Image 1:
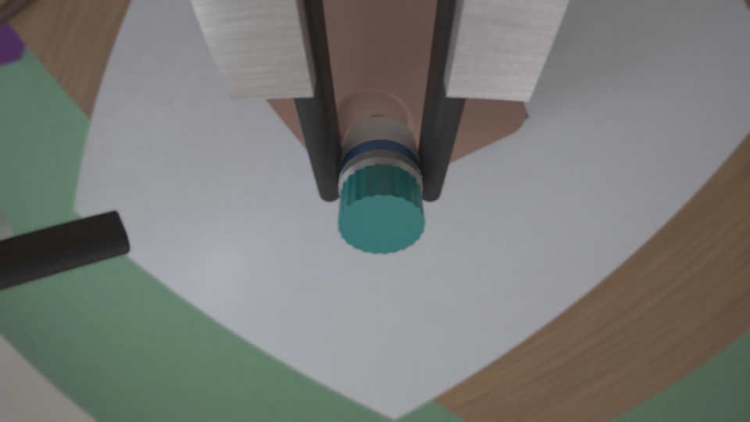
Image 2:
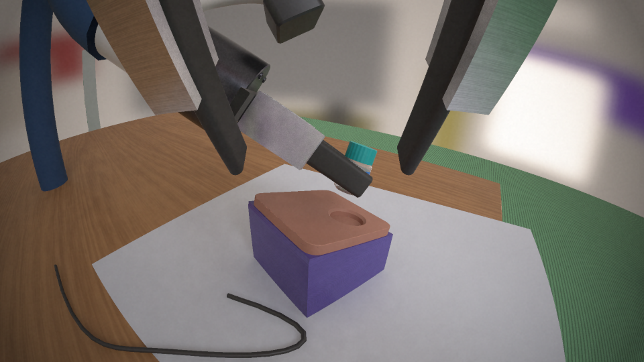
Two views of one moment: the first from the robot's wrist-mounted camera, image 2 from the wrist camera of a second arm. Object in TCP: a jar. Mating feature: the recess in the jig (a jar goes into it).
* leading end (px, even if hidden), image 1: (379, 142)
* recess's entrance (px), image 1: (371, 127)
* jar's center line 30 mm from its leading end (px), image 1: (381, 205)
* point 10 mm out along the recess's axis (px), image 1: (371, 139)
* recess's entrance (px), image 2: (347, 216)
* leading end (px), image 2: (347, 190)
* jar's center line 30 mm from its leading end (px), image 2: (360, 155)
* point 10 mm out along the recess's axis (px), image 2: (350, 205)
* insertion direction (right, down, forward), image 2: [-0.22, 0.94, 0.27]
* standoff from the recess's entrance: 0.0210 m
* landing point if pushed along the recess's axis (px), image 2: (341, 214)
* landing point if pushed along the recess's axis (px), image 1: (379, 115)
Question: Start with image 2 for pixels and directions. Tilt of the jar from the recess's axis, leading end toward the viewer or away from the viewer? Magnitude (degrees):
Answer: toward, 3°
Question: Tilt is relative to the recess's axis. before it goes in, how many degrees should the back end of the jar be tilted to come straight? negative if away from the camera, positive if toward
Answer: +3°
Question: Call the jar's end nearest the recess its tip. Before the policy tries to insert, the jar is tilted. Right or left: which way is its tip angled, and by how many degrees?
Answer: Left, 5 degrees
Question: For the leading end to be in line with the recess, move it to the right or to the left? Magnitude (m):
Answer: right, 0.0056 m
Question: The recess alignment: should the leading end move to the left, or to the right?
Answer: right
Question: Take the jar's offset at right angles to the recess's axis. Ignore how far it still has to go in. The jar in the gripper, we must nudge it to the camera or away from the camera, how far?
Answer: To the camera, 1.2 mm.
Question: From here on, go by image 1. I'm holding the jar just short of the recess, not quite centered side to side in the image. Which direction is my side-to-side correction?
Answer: Leftward.
